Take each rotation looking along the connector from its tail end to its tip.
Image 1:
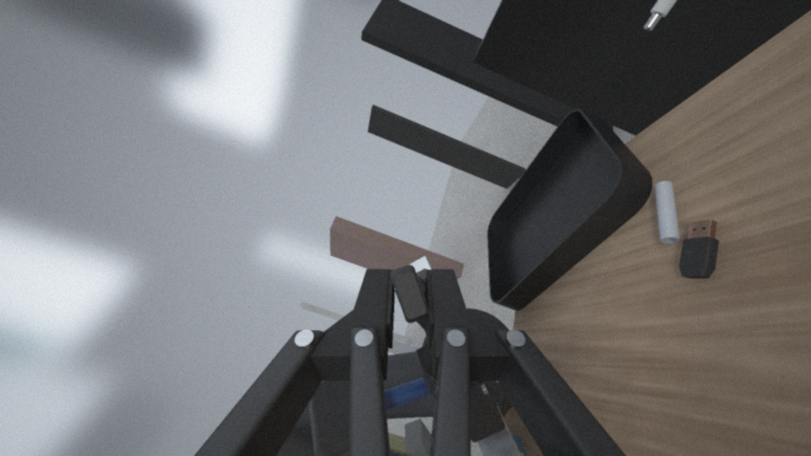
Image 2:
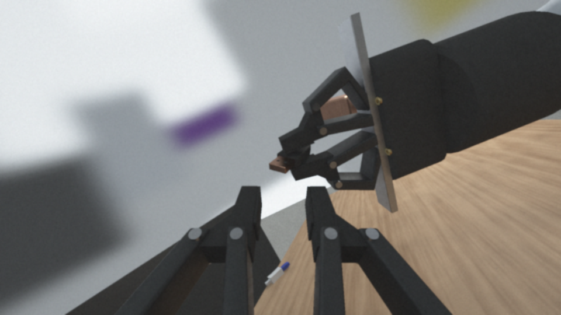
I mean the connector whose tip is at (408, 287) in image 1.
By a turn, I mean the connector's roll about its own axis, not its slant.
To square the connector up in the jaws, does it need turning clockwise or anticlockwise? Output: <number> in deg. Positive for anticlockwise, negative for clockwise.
-19
